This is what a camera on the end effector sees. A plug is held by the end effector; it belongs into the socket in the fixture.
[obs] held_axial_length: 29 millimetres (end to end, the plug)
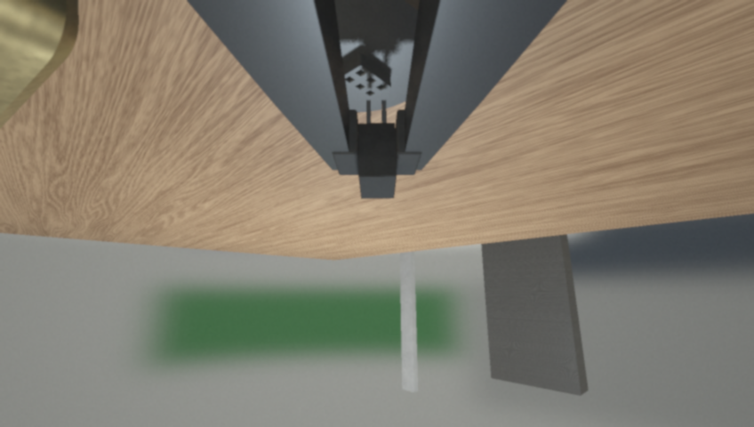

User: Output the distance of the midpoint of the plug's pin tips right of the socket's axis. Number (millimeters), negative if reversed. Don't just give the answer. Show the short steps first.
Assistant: Tip at [376, 111], socket at [365, 83]
Gap along the axis ≈ 8.2 mm
Pushed straight in, it lands at [376, 90]
Its miss has a component of 10.6 px right
Scale that way ≈ 2.89 px/mm
Offset = 10.6 / 2.89 = 3.7 mm
So: 3.7

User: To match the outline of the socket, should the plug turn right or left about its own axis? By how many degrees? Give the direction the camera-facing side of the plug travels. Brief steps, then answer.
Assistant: Across its tip, its midline runs from [366, 111] to [385, 111]
Matched to the socket, that would run from [369, 115] to [383, 107]
So it's rolled about 41° right
So: Left, 41°

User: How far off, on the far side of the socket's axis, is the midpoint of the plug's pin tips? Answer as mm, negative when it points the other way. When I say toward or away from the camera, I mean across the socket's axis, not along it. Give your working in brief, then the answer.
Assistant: Tip at [376, 111], socket at [365, 83]
Gap along the axis ≈ 8.2 mm
Pushed straight in, it lands at [376, 90]
Its miss has a component of 6.9 px farther from the camera
Scale that way ≈ 1.75 px/mm
Offset = 6.9 / 1.75 = 3.9 mm
So: 3.9

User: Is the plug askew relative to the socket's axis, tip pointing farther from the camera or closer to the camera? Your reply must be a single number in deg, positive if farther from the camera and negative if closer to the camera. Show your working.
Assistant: Tip at [376, 111]
20 mm back along its center line: [377, 162]
If it were straight, that would be at [376, 166]
The difference has a component of 3.2 px closer to the camera
At about 1.16 px/mm, that's 3.2 / 1.16 = 2.8 mm
Its back end leans asin(2.8 / 20) = 8° that way, so its tip points farther from the camera
So: 8

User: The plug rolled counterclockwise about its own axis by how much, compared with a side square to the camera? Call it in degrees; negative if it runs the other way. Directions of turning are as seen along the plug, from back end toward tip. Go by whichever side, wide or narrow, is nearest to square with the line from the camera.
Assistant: 0

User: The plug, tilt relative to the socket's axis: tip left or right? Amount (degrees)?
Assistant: Left, 1°

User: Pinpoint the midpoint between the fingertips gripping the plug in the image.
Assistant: [377, 156]

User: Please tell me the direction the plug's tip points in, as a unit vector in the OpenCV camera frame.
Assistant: [-0.02, -0.93, 0.37]

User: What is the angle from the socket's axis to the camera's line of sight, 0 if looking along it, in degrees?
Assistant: 55°
